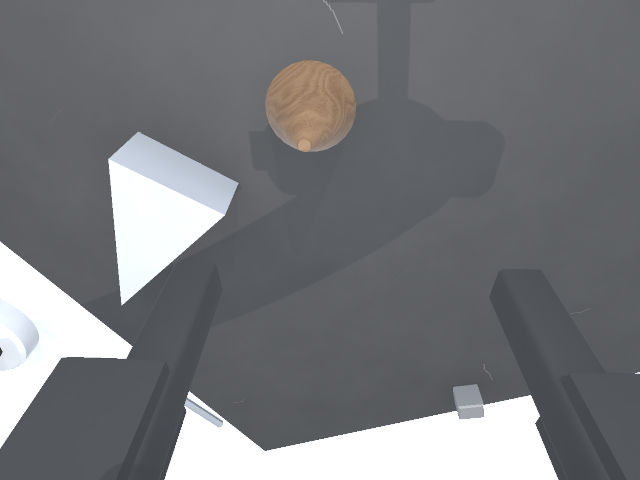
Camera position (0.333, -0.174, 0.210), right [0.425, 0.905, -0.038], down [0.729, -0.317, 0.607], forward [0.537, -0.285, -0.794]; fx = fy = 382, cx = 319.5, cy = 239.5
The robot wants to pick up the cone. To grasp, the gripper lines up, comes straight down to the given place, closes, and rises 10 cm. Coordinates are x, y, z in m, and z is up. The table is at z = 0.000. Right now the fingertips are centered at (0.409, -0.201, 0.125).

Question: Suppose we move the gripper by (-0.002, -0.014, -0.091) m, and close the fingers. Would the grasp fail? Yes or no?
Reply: Yes

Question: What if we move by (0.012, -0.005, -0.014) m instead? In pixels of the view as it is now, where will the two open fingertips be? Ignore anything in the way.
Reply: (237, 277) and (472, 282)

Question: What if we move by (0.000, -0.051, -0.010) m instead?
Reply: (112, 300) and (339, 306)

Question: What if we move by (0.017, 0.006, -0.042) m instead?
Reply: (281, 232) and (483, 235)

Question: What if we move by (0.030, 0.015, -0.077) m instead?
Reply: (316, 205) and (484, 207)

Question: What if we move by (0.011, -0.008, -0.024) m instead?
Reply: (234, 260) and (455, 265)

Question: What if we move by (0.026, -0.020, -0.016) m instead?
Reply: (227, 310) and (440, 315)

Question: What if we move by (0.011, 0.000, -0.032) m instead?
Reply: (256, 239) and (470, 243)
